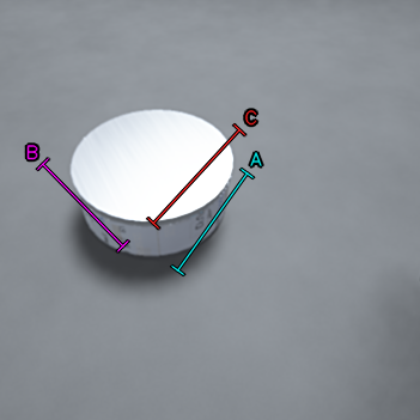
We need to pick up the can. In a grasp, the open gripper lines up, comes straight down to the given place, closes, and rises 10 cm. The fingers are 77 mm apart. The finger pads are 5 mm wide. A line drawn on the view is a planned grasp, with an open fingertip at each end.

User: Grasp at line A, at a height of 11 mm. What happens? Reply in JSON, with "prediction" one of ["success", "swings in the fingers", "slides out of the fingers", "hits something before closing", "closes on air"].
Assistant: {"prediction": "slides out of the fingers"}
